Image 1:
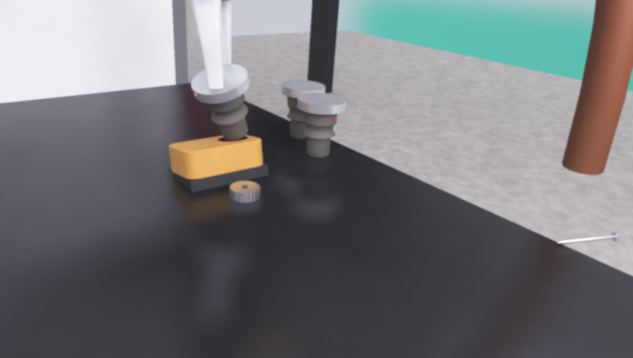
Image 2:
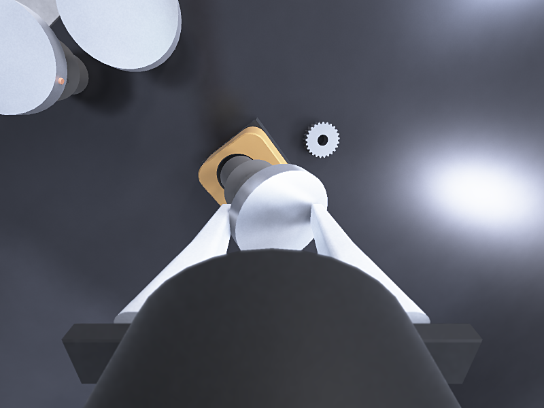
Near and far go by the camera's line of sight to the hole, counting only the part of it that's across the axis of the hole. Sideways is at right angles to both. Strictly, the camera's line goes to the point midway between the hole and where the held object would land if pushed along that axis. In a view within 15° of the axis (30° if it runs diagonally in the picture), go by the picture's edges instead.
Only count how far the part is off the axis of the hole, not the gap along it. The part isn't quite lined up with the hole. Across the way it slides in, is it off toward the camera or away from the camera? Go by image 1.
toward
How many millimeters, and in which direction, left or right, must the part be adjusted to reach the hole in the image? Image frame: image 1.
3.2 mm, left
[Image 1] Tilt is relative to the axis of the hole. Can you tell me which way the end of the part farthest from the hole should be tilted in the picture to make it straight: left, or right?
Right
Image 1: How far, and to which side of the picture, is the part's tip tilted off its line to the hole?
9° to the right
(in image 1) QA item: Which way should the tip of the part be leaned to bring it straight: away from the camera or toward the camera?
The tip should be leaned 26° toward the camera.
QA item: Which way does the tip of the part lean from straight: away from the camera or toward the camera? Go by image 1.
The tip leans 26° away from the camera.
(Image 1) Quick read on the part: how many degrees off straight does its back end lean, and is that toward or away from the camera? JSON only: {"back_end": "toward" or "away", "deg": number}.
{"back_end": "toward", "deg": 26}
